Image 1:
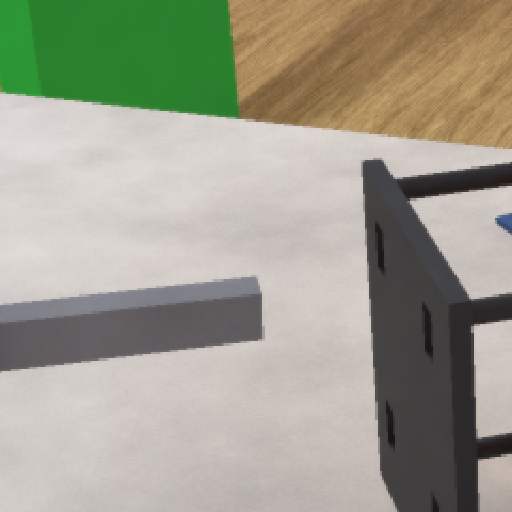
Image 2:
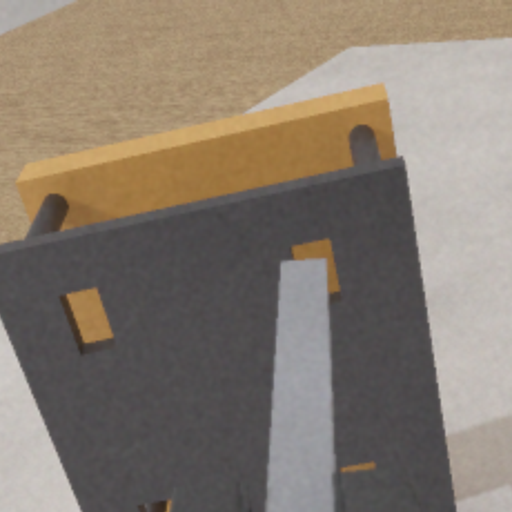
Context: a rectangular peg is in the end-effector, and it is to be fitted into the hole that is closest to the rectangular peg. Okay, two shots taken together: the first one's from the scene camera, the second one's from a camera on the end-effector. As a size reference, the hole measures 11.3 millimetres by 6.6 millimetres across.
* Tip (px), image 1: x=260, y=308
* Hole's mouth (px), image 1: x=427, y=333
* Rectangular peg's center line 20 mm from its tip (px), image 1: x=151, y=320
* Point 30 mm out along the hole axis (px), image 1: x=275, y=358
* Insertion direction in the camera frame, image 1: [0.95, -0.15, 0.27]
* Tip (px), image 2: x=306, y=297
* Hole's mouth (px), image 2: x=316, y=274
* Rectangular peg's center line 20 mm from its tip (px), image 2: x=305, y=365
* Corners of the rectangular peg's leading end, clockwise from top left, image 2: x=281, y=261, x=325, y=258, x=330, y=332, x=287, y=335
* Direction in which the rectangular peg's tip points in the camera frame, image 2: [0.02, -0.58, 0.81]
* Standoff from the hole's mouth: 32.0 mm
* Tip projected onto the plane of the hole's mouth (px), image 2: x=301, y=211
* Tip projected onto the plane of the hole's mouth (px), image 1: x=425, y=282

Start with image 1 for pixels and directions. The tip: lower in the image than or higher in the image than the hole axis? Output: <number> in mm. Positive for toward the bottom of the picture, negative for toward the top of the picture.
-9.7

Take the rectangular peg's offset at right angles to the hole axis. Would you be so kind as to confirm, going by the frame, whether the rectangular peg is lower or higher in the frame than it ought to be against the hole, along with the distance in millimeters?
Higher, 9.7 mm

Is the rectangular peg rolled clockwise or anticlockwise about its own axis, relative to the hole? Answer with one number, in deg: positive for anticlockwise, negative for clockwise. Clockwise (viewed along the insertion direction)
-8

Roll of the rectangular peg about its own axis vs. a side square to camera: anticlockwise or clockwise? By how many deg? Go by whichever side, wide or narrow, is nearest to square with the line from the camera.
35° clockwise

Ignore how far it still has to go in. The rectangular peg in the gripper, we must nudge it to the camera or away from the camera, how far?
Away from the camera, 4.9 mm.

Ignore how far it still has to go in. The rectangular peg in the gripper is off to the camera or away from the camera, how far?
To the camera, 4.9 mm.

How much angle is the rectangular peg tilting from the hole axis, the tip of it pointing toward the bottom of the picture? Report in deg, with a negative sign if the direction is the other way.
2

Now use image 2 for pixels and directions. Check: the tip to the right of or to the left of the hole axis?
Left

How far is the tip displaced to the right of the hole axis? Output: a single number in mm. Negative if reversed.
-1.8
